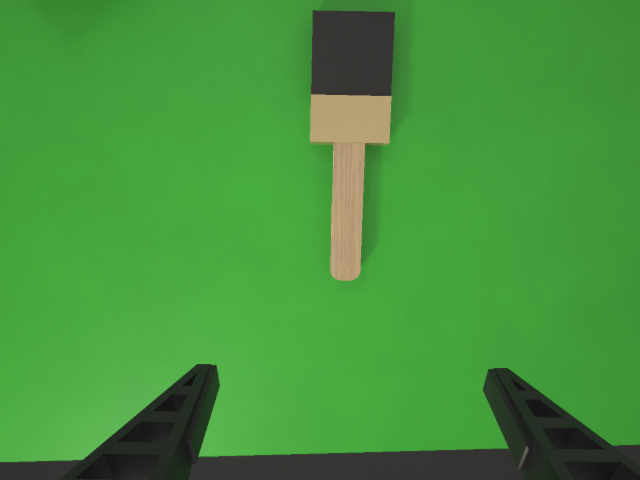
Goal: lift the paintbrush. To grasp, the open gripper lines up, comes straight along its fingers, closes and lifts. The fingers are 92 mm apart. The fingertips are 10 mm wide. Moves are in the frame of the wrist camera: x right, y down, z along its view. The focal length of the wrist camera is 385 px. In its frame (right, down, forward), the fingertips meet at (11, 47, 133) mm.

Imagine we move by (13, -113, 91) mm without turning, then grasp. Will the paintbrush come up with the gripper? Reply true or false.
true

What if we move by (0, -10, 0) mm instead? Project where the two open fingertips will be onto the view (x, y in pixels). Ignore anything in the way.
(218, 346) and (484, 350)

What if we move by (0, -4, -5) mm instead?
(213, 369) and (490, 373)

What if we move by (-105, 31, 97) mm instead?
(85, 369) and (238, 371)

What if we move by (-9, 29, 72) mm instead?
(236, 381) and (408, 384)

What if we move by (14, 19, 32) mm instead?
(270, 393) and (484, 396)

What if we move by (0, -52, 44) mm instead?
(243, 229) and (443, 231)

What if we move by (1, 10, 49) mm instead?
(248, 359) and (443, 362)

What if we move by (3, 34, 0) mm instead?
(226, 472) and (492, 477)
